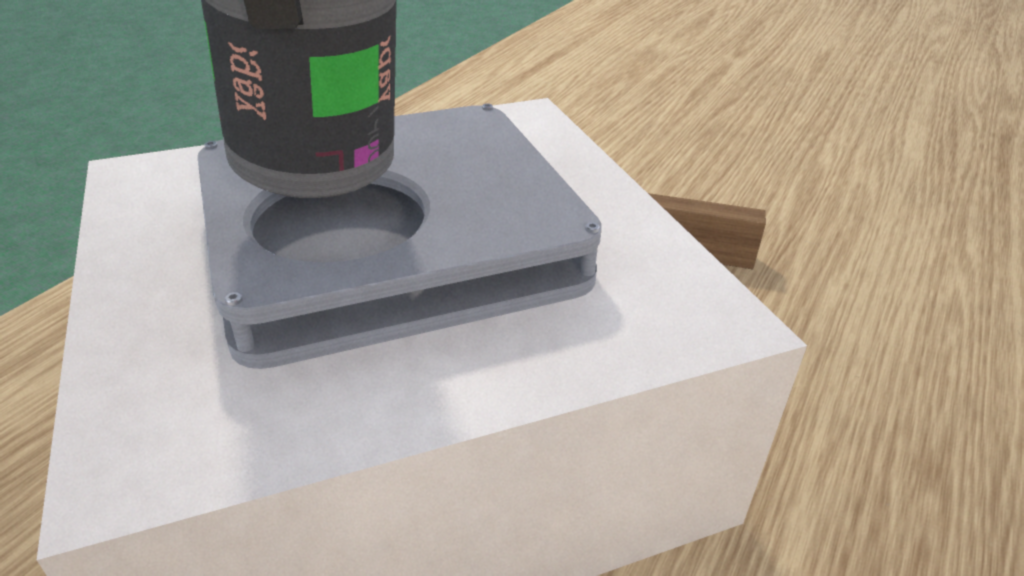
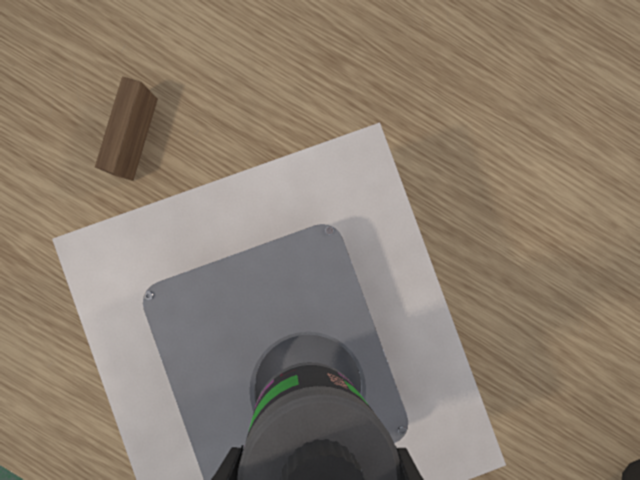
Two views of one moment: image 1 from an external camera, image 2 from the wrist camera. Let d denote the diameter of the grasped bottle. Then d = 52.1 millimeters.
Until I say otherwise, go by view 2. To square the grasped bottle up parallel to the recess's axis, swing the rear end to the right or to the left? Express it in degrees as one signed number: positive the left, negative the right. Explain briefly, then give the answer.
Leading end at [308, 417]
50 mm back along its center line: [317, 461]
If it were straight, that would be at [306, 475]
The difference has a component of 10.4 px to the right
At about 2.85 px/mm, that's 10.4 / 2.85 = 3.6 mm
Its rear end leans asin(3.6 / 50) = 4° that way, so its leading end points to the left
Answer: +4

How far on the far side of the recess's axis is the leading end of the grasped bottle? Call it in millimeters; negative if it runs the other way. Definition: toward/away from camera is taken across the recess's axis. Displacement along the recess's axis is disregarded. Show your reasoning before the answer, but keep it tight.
View 2: leading end at [308, 417], recess at [307, 390]
View 1: leading end at [312, 154], recess at [338, 209]
Let g be the gap along the axis, d the offset away from view 2's camera, and s the offset to the right in view 2
s ≈ 1.0 mm
In view 2 it looks 12.1 mm out along the axis: 0.32 g + 0.95 d - 0.01 s = 12.1
In view 1 it looks 18.2 mm out along the axis: 0.86 g + 0.14 d - 0.49 s = 18.2
Solving: g = 20.8 mm, d = 5.7 mm
Answer: +5.7

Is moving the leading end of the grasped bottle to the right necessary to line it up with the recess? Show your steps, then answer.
Leading end at [308, 417], recess at [307, 390]
Gap along the axis ≈ 20.8 mm
Pushed straight in, it lands at [309, 401]
Its miss has a component of 1.8 px to the right
Scale that way ≈ 1.87 px/mm
Offset = 1.8 / 1.87 = 1.0 mm
Answer: No

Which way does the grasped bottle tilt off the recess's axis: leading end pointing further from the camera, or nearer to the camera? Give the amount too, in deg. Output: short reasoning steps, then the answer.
If it were straight, the grasped bottle would be seen about 22° from end-on
It's seen about 17° from end-on
Its rear end leans 22 - 17 = 5° nearer to the camera, so its leading end points further from the camera
Answer: Further, 5°
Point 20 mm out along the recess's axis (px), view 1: [330, 156]
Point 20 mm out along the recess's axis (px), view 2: [307, 404]
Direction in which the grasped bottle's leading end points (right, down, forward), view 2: [-0.10, 0.12, 0.99]
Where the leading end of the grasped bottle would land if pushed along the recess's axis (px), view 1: [321, 210]

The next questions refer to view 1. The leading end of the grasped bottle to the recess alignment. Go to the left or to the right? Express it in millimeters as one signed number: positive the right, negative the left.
+5.7
